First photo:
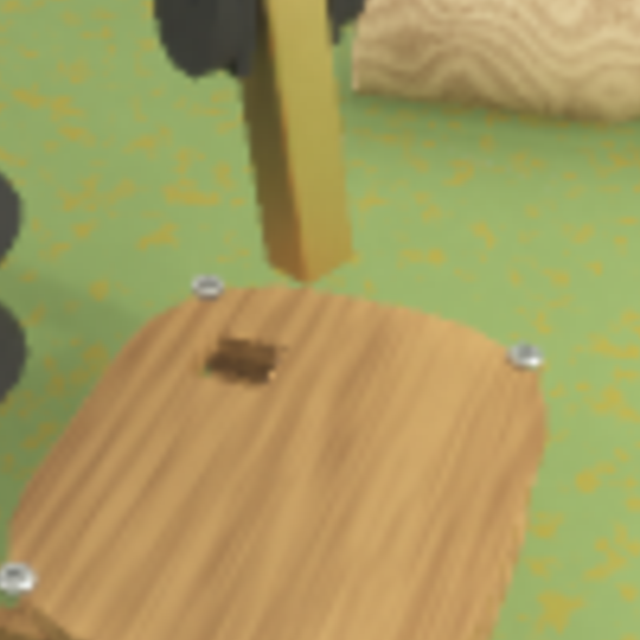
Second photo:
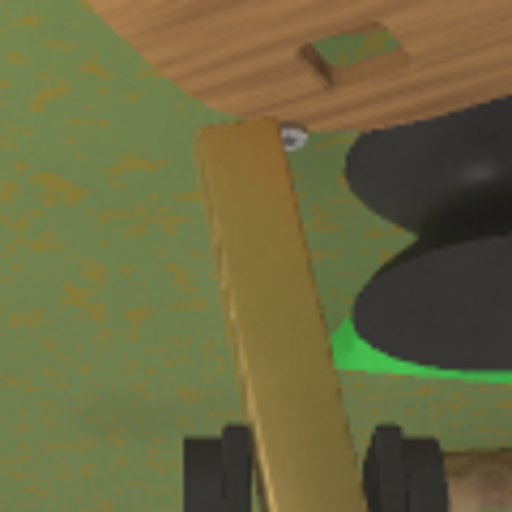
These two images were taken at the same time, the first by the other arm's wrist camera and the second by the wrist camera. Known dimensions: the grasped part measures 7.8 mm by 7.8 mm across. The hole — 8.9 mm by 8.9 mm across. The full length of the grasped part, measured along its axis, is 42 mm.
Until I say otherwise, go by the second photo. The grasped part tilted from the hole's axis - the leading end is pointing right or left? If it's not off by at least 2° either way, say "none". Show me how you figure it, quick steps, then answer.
Leading end at (235, 139)
30 mm back along its center line: (302, 462)
If it were straight, that would be at (241, 460)
The difference has a component of 60.3 px right
At about 12.27 px/mm, that's 60.3 / 12.27 = 4.9 mm
Its tail end leans asin(4.9 / 30) = 9° that way, so its leading end points left
Answer: left
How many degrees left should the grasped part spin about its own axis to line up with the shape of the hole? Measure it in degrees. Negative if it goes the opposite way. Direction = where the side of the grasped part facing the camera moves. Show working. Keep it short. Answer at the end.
Across its leading end, its midline runs from (194, 145) to (275, 133)
Matched to the hole, that would run from (200, 154) to (270, 124)
So it's rolled about 31° right
Answer: 31
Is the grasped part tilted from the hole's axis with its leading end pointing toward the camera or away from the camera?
toward
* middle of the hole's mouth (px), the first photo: (236, 357)
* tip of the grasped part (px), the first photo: (310, 260)
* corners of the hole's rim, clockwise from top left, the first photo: (214, 329), (283, 345), (259, 387), (188, 370)
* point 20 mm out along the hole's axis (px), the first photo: (243, 211)
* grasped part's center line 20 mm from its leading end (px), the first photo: (290, 113)
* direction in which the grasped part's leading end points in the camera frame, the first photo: [0.19, 0.68, 0.71]
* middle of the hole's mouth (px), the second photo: (356, 60)
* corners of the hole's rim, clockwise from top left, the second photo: (294, 51), (379, 22), (417, 68), (335, 95)
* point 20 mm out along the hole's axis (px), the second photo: (372, 246)
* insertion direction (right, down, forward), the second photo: [0.00, -0.81, 0.58]
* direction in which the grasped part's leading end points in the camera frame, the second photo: [-0.17, -0.84, 0.51]
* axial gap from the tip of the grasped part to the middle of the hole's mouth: 8.3 mm
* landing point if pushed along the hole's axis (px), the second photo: (233, 67)
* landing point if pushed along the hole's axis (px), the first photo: (305, 318)
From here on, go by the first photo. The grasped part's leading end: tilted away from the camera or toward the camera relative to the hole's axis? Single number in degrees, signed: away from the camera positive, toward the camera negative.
4
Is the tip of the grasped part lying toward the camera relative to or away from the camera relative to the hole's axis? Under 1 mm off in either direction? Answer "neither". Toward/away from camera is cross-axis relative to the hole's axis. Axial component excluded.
away
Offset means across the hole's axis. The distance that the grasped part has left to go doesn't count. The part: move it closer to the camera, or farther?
Closer
